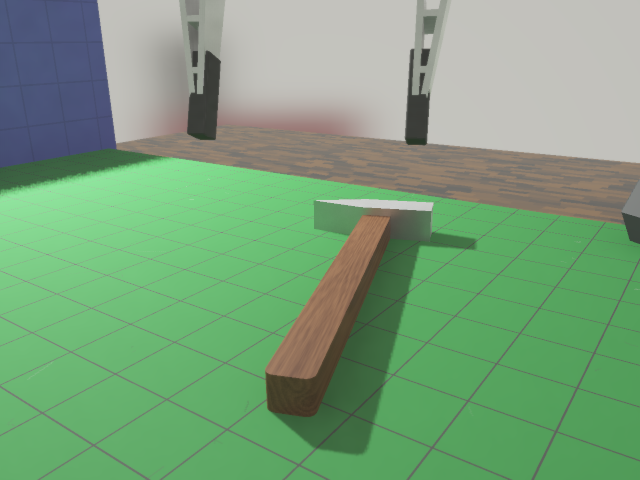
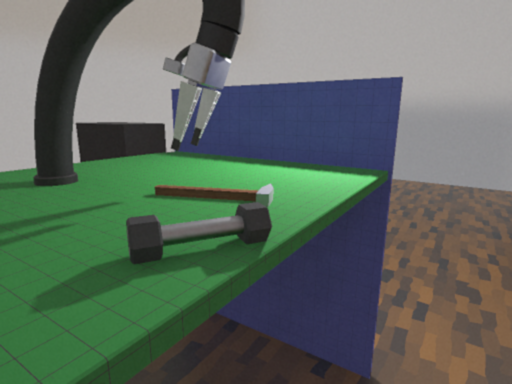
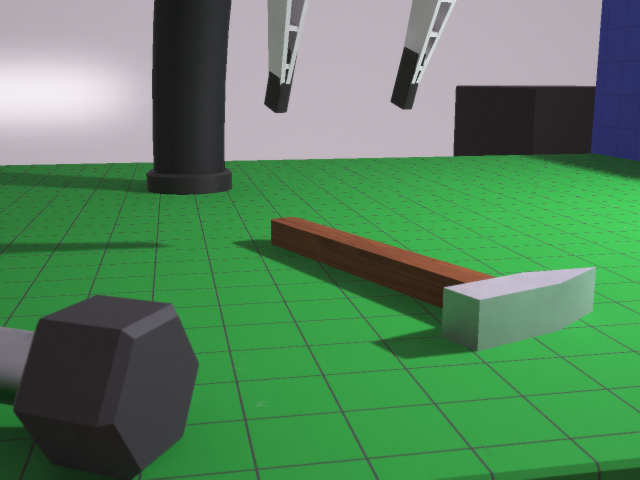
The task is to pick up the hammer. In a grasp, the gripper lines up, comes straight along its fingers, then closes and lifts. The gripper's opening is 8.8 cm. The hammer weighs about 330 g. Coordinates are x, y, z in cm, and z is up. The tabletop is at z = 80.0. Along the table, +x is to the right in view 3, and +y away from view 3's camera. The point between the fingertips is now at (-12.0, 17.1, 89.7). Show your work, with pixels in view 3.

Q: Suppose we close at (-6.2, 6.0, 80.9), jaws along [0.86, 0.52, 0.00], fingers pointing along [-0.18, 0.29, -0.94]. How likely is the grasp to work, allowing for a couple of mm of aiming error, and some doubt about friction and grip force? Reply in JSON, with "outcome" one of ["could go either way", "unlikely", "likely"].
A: Open fingertips: (389, 302) and (521, 277)
Their height above the table: 0.9 cm
Way in: clear.
The fingers overlap it by 1.0 cm from their tips.
Width at the pads: 2.0 cm
Once gripped, the pads press on it head-on.
Weight: about 330 g
Center of mass: (492, 298)
The pads can hold that.
Answer: {"outcome": "likely"}
